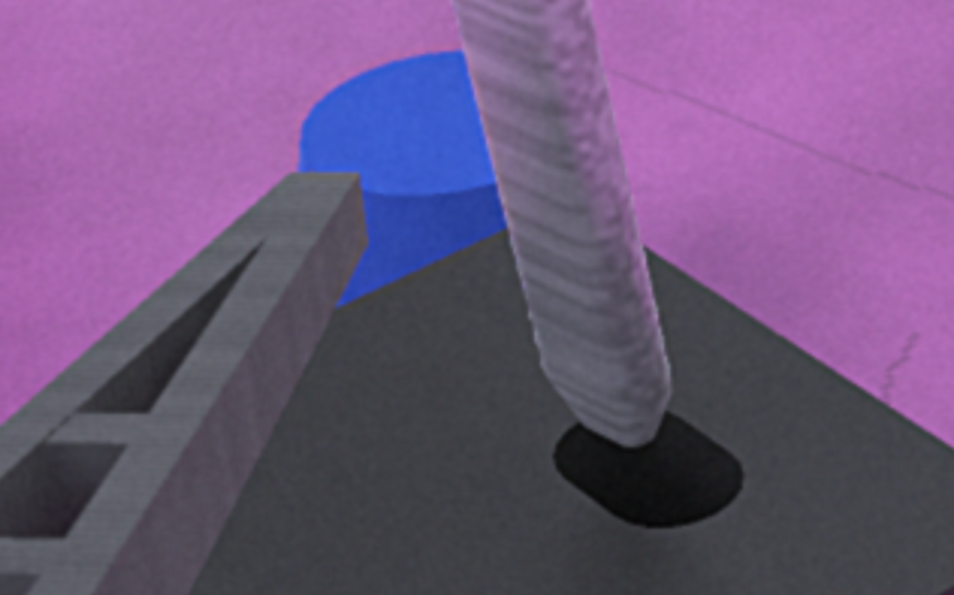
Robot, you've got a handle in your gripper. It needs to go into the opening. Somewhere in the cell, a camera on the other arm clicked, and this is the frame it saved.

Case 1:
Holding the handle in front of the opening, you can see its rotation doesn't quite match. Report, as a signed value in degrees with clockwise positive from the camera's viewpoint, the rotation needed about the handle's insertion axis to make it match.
+9 degrees
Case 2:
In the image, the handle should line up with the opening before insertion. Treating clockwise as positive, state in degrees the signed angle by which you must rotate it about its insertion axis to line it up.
+9°
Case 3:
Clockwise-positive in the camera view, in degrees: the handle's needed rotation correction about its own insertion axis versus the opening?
9°
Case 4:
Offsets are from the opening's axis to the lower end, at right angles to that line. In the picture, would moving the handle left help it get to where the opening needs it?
No
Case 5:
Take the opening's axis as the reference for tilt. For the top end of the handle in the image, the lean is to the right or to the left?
left
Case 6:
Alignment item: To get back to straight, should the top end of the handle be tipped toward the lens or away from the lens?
The top end should be tipped 4° away from the lens.
